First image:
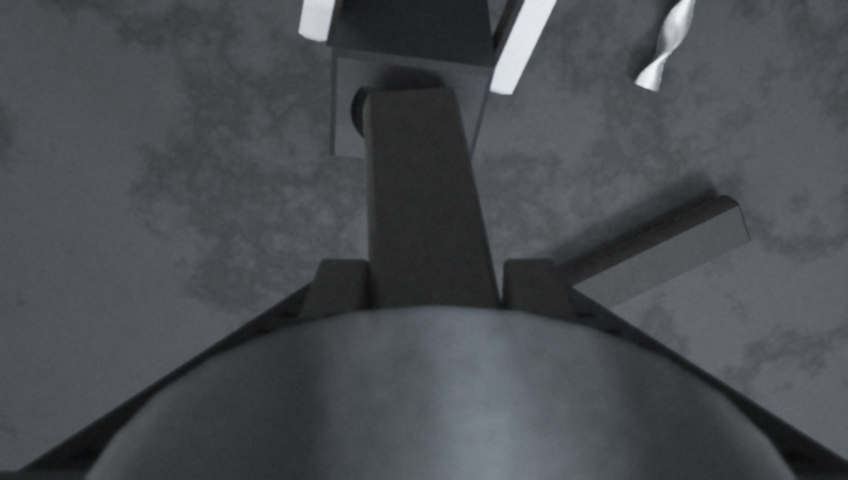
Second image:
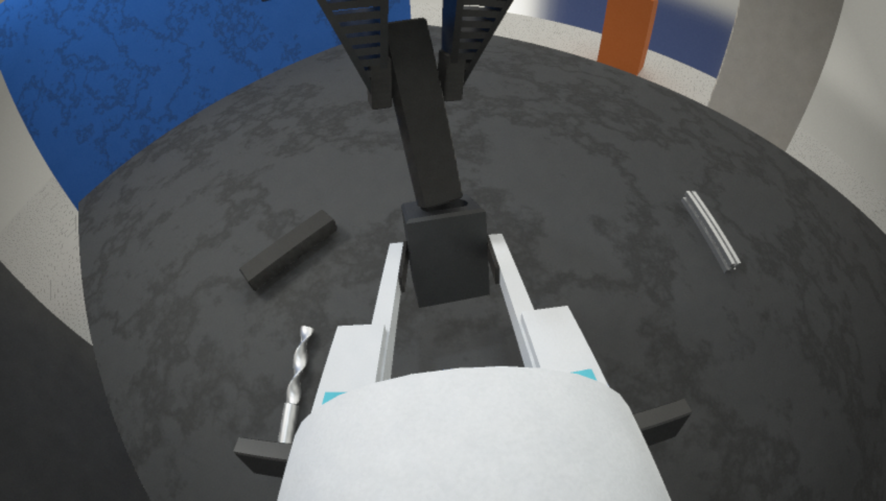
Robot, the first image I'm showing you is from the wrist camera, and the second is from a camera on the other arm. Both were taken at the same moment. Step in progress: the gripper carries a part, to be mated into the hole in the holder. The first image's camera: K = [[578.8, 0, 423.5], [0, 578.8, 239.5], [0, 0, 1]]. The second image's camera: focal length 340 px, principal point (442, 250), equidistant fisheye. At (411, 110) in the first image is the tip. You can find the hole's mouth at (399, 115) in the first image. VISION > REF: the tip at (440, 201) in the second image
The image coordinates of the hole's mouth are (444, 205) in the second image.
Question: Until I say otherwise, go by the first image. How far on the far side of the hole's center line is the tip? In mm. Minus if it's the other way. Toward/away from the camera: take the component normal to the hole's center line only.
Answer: -4.5

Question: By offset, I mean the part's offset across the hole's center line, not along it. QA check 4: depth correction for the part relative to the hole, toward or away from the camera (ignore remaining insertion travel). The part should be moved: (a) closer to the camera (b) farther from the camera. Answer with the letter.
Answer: b

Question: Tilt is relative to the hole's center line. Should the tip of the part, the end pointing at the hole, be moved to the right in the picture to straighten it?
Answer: Yes

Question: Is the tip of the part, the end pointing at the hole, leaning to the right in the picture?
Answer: No

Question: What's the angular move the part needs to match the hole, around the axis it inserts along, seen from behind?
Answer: 9 degrees clockwise
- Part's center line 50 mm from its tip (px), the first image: (430, 270)
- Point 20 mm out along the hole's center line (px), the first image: (395, 167)
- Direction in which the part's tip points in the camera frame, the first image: [-0.09, -0.76, 0.64]
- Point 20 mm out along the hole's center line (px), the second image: (440, 167)
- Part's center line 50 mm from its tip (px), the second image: (419, 104)
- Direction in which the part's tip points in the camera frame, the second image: [0.20, 0.89, 0.41]
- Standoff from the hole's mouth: 3.6 mm
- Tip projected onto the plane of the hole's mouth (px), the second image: (441, 208)
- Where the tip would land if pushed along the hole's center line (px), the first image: (411, 101)
